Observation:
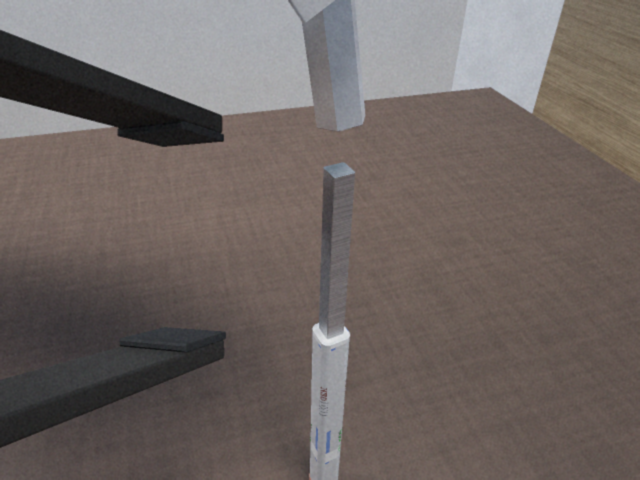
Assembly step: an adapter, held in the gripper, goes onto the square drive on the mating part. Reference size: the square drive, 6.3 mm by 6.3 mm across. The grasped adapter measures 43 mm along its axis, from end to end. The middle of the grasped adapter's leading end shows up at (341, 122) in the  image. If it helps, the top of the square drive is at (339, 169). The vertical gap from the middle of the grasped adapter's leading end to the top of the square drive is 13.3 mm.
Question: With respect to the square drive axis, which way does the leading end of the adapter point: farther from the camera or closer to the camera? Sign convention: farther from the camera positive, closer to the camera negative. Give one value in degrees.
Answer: -4
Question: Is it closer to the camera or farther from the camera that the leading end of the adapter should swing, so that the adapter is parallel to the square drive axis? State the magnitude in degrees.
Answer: farther, 4°
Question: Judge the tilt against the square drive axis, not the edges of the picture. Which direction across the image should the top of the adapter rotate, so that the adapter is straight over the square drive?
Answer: Right
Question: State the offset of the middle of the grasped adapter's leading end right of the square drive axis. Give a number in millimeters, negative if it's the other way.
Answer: 0
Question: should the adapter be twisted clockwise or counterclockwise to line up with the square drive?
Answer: counterclockwise
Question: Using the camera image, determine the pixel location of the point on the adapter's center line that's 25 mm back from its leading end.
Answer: (328, 13)
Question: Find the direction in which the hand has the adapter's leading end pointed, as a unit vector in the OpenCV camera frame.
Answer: [0.13, 0.84, 0.53]
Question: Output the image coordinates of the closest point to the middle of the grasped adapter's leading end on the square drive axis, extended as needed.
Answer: (341, 122)
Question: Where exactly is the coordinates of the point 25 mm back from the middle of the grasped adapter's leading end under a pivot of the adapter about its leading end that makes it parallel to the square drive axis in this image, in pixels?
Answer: (346, 14)
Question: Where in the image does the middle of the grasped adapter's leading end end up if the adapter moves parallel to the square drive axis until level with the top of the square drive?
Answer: (339, 170)
